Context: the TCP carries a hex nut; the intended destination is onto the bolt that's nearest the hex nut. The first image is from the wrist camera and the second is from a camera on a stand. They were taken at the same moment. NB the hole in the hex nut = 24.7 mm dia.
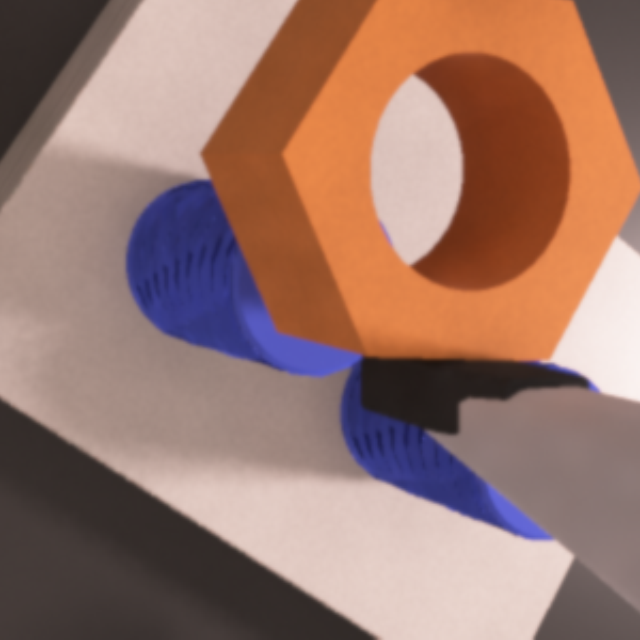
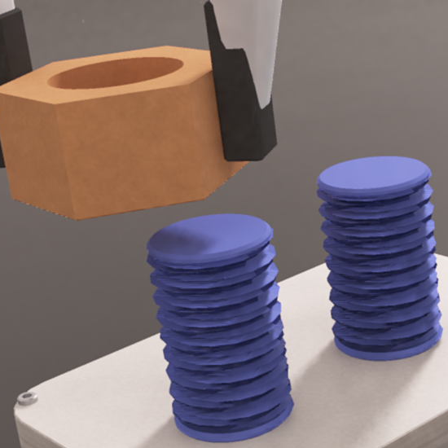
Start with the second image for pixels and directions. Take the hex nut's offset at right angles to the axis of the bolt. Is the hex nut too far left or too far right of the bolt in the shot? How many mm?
Left, 12 mm
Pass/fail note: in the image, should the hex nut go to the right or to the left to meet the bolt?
To the right
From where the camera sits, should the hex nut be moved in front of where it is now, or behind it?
in front
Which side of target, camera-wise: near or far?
Far.
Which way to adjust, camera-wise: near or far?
Near.
